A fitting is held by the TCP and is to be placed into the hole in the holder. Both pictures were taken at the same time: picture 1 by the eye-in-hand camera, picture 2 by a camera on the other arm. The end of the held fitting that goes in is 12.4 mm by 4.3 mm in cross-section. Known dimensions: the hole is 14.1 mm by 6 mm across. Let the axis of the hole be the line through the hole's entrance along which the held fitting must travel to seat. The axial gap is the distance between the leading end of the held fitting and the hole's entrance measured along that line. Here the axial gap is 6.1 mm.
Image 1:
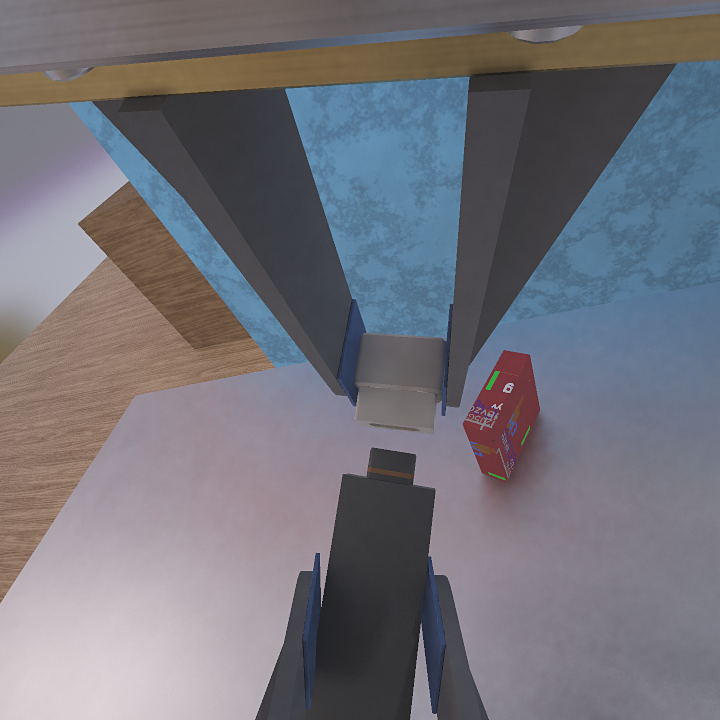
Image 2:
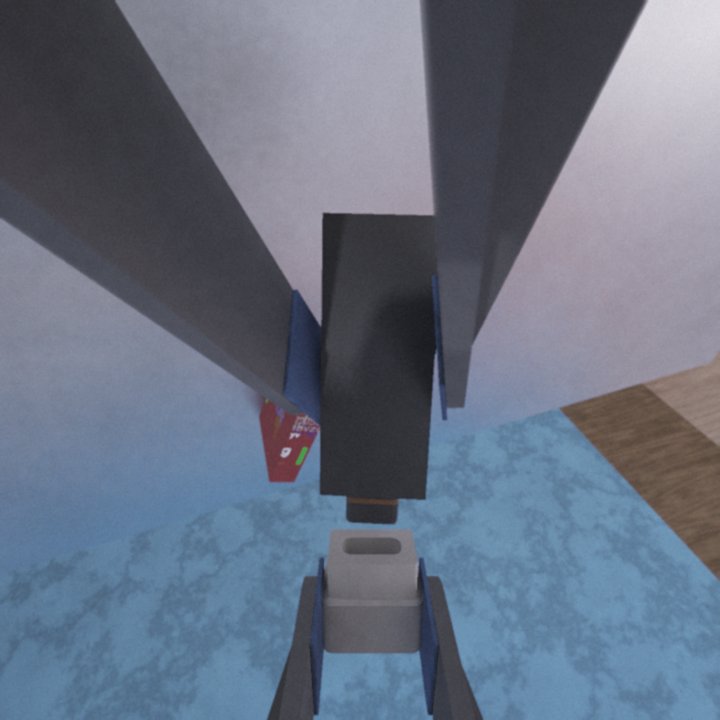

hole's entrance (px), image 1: x=395, y=427
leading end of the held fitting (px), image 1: x=393, y=450
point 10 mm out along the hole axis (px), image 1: x=390, y=465
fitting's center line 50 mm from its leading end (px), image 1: x=365, y=659
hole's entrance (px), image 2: x=371, y=545
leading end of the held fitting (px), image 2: x=371, y=518
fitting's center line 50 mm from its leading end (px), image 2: x=379, y=309
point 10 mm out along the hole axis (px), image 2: x=372, y=508
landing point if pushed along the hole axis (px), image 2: x=371, y=540
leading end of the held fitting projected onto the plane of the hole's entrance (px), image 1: x=396, y=428

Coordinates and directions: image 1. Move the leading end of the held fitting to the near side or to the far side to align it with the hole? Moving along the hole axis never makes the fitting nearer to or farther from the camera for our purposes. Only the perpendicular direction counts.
near side

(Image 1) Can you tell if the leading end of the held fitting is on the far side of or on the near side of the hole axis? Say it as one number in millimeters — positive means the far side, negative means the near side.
1.8

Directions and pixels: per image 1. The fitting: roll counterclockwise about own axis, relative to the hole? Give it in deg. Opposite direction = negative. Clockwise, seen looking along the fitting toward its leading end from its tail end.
-2.4

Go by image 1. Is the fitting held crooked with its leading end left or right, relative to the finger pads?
right

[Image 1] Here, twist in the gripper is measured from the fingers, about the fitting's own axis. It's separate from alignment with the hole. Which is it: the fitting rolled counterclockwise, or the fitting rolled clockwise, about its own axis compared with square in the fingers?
counterclockwise

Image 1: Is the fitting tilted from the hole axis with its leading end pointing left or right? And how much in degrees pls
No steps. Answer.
right, 1.3 degrees

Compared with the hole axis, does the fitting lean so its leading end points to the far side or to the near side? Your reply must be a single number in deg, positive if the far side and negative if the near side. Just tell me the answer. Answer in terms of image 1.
-2.8

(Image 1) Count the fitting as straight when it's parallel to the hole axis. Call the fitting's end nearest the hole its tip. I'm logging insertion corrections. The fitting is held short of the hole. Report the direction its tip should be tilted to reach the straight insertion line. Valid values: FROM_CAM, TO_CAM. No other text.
FROM_CAM

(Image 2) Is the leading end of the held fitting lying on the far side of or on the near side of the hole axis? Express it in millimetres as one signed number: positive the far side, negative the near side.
1.8

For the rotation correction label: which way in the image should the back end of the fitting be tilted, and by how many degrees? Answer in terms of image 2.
Left, 1.5°
